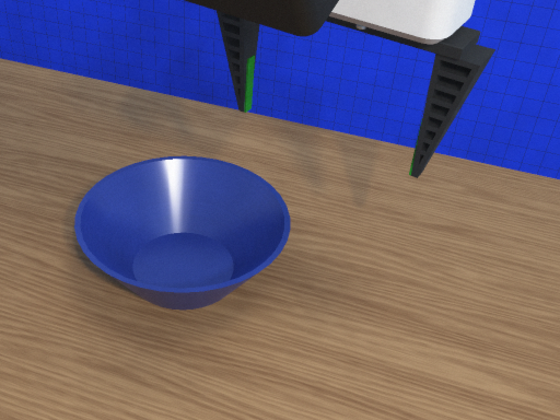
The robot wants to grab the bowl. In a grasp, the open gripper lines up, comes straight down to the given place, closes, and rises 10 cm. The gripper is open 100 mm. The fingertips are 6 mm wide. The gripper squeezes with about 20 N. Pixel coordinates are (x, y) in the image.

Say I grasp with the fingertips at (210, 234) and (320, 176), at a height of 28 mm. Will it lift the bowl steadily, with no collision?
No.
